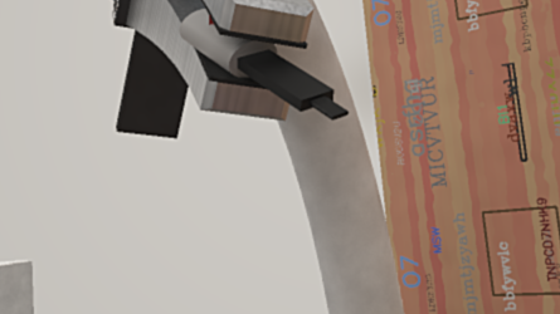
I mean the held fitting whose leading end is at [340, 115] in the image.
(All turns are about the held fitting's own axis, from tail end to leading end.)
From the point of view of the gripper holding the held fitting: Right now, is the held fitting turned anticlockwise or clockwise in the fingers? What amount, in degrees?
clockwise, 15°
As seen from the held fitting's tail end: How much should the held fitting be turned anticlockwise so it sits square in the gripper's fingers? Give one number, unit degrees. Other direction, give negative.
15
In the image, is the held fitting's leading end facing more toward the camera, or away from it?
toward
